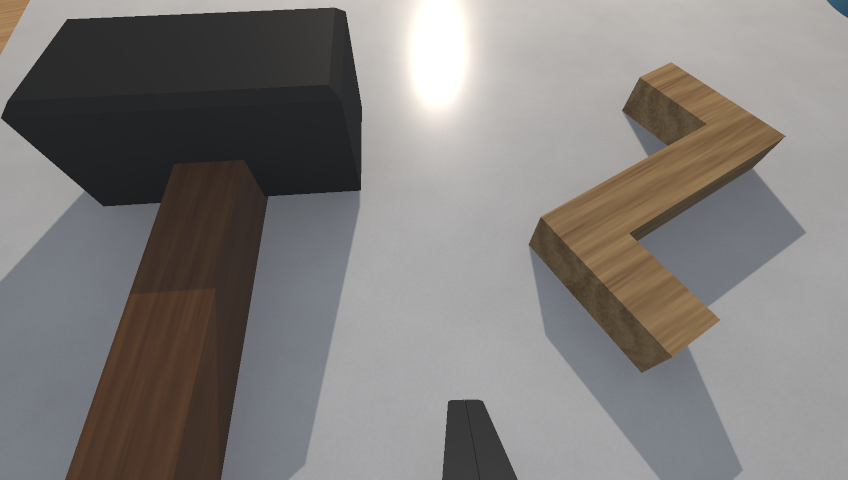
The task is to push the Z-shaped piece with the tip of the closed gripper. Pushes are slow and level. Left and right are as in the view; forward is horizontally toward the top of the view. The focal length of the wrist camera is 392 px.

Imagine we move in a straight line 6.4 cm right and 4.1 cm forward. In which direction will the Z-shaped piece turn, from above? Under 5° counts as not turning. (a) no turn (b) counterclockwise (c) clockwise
b

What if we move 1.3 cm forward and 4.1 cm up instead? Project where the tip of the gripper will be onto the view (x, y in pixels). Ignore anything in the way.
[480, 295]
